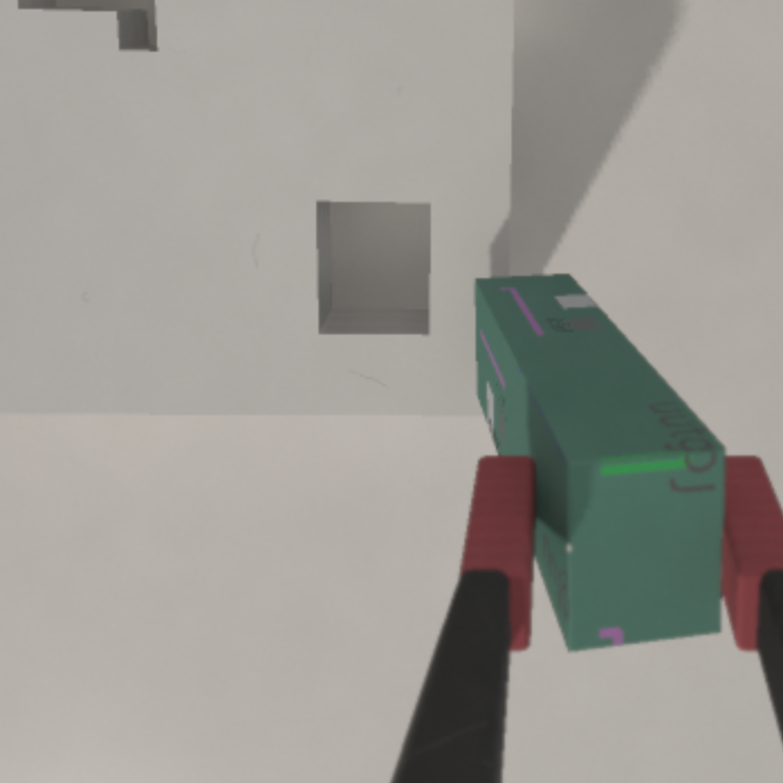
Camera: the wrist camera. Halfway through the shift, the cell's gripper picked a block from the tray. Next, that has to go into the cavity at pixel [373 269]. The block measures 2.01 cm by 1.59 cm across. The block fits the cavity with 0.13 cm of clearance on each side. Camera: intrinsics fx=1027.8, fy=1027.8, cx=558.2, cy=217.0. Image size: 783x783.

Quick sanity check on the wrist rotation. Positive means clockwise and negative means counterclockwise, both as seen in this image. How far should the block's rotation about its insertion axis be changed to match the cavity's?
2°
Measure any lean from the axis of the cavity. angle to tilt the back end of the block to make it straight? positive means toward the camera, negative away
-3°
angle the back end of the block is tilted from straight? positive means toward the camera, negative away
+3°
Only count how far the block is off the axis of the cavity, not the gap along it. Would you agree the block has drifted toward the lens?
No
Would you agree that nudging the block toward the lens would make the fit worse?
No
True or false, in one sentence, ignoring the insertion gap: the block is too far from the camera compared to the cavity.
True, it is too far from the camera.
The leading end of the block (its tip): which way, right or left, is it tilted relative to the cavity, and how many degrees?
Left, 8°
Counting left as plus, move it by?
26.0 mm
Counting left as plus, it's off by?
-26.0 mm
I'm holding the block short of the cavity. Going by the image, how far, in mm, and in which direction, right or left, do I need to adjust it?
26.0 mm, left
